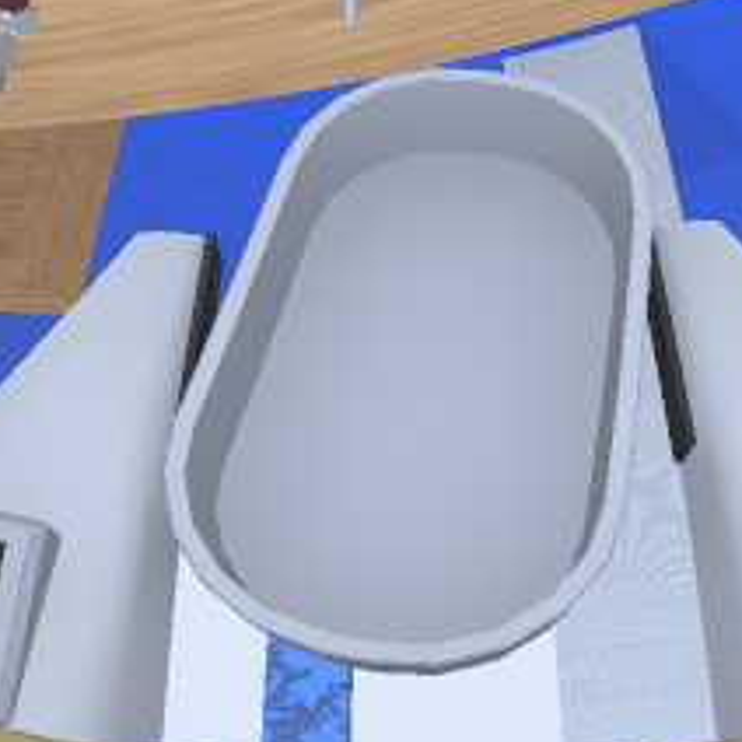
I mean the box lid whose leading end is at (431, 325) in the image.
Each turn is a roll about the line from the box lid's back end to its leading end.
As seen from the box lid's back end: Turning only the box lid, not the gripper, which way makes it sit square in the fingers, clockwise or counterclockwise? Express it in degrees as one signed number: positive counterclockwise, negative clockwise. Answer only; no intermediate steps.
-12.6

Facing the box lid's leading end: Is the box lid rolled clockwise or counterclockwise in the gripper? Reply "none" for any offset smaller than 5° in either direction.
Clockwise

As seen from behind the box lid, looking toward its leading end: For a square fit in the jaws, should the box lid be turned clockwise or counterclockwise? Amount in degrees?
Clockwise, 12.6°

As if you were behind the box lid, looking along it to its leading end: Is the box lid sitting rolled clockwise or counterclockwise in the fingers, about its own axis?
Counterclockwise
